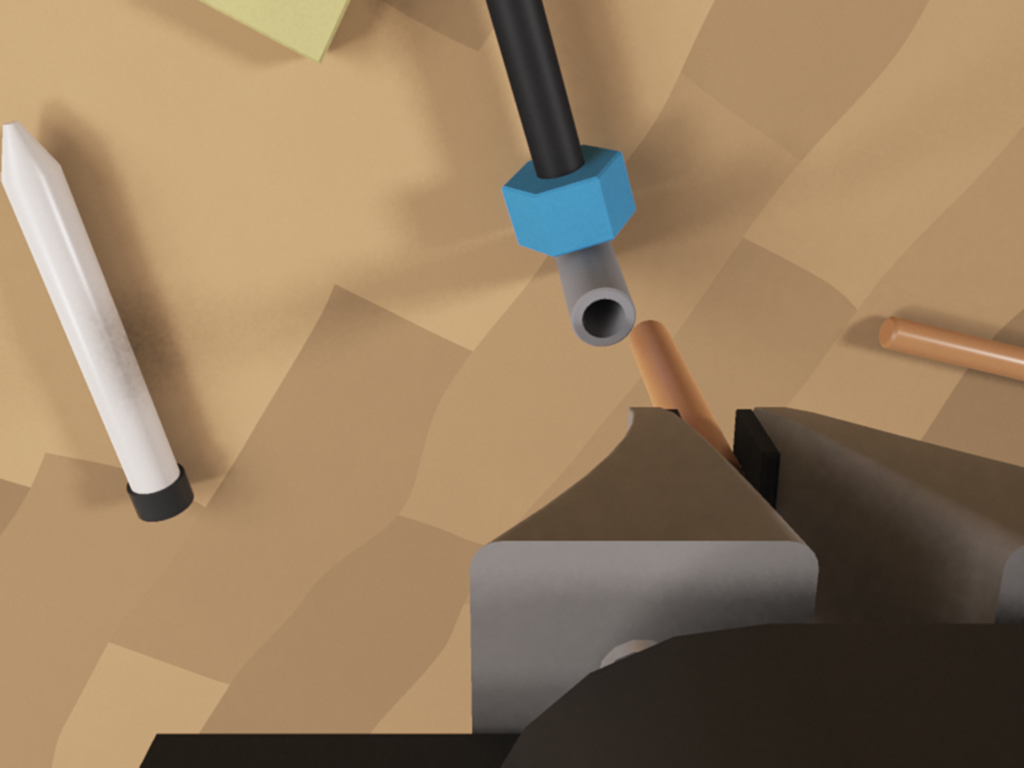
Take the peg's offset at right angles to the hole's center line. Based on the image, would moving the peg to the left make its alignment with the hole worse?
No
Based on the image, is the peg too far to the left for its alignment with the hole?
No
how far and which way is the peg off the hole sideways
6 mm right
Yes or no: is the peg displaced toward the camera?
No
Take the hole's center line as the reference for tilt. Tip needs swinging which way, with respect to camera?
Toward the camera.
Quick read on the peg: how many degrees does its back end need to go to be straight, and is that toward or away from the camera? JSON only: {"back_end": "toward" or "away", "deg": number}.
{"back_end": "away", "deg": 12}
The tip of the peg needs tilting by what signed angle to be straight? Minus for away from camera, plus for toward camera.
+12°
